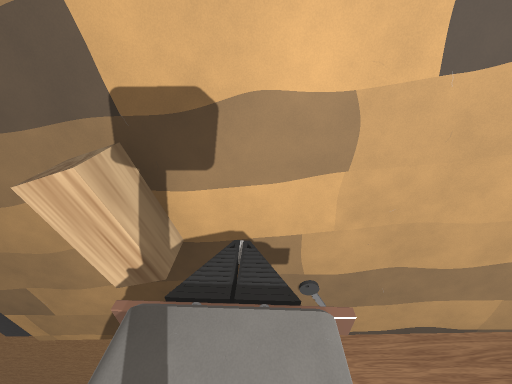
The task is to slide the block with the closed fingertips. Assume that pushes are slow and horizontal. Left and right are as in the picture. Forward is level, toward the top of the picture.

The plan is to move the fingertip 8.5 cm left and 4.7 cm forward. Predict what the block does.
It slides, and turns counterclockwise by about 25° (seen from above).

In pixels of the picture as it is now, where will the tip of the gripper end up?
(110, 188)

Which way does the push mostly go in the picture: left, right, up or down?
left

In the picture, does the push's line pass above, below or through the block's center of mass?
Above it

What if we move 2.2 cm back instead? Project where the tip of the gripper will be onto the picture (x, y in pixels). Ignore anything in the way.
(243, 262)

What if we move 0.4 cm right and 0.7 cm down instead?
(248, 236)

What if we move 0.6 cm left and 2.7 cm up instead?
(228, 273)
